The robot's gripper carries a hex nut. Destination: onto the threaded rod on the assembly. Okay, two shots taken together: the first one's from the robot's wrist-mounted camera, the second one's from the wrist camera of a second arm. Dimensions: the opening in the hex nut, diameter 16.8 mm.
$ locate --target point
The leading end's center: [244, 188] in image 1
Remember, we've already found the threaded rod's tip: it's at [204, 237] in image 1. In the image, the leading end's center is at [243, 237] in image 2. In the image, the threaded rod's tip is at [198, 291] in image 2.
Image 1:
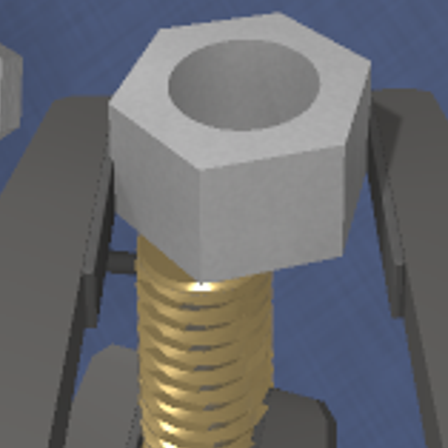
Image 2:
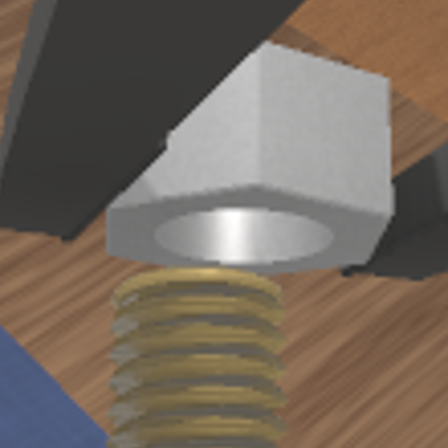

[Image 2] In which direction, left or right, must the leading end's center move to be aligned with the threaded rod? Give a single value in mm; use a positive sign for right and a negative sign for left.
-4.1
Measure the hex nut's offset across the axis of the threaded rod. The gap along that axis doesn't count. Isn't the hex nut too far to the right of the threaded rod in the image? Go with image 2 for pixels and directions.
Yes
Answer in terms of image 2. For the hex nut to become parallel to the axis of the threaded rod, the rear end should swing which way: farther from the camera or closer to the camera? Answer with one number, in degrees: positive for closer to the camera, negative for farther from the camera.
-2
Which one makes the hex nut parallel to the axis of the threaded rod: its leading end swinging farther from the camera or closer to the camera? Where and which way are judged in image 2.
closer
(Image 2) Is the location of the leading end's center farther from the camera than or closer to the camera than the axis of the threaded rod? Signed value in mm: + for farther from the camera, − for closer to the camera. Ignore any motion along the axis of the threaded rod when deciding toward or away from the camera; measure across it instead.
2.0
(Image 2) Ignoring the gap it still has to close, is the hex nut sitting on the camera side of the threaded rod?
No
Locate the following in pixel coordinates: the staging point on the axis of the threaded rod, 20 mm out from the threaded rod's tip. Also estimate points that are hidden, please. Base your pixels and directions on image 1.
[202, 76]
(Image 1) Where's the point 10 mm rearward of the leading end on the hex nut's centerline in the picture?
[244, 110]
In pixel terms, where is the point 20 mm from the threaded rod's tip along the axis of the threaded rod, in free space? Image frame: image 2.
[200, 90]
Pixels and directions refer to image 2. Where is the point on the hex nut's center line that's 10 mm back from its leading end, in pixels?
[244, 137]
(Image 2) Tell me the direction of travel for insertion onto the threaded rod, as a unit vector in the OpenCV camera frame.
[0.01, 0.88, -0.48]
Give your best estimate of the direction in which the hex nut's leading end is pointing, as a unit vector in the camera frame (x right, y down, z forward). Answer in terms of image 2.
[-0.01, 0.90, -0.44]
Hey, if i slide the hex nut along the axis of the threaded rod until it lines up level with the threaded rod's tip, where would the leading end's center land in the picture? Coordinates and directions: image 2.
[243, 298]
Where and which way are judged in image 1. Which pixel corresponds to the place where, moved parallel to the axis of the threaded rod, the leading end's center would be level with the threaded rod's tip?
[244, 233]
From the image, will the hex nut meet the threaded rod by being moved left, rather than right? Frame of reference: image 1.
Yes
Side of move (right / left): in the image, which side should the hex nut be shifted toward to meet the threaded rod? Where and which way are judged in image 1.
Left
